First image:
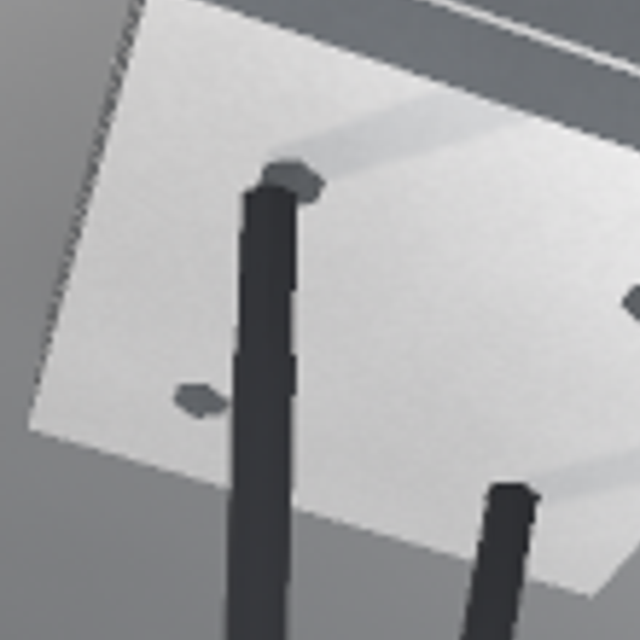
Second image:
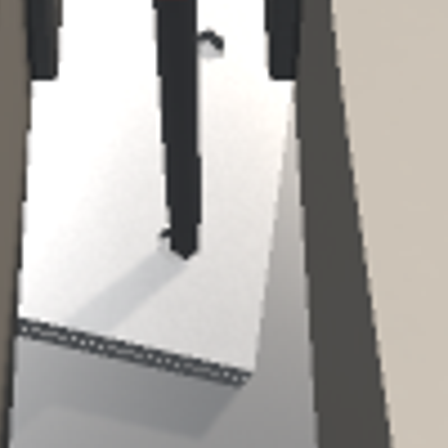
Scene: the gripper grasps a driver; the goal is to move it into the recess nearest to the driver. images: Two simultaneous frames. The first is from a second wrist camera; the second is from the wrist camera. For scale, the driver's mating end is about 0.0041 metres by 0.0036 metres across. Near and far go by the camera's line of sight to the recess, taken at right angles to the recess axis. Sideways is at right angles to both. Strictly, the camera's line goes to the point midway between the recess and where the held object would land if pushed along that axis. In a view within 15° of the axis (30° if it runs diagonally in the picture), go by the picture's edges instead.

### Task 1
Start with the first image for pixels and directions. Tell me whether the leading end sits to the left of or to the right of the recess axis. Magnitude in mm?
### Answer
1.2 mm left
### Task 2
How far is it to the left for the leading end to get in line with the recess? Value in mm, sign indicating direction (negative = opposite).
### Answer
-1.2
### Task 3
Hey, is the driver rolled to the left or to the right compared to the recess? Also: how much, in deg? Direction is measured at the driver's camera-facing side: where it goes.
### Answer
Hard to tell from this view: somewhere between 21.0° left and 10.0° right. I'd look again from closer, or from another side.
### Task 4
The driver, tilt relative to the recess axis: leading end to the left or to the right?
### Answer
Left
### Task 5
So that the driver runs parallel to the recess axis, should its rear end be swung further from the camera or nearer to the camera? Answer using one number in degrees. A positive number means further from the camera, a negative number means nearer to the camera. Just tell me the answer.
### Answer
-1.5
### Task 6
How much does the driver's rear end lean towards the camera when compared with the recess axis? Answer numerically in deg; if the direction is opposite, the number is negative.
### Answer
-1.5
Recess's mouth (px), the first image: x=291, y=183
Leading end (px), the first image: x=269, y=200
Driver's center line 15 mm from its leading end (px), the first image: x=262, y=438
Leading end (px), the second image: x=185, y=243
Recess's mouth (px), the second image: x=174, y=243
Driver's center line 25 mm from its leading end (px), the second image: x=182, y=173
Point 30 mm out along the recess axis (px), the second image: x=209, y=168
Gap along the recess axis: 1.5 mm
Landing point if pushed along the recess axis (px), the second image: x=184, y=246
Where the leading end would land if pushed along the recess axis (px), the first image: x=273, y=177
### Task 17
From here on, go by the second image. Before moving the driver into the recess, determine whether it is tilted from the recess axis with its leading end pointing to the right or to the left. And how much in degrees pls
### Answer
8.5° right
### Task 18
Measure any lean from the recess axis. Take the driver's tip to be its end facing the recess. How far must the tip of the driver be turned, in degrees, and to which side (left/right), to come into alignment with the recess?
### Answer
8.5 degrees, left
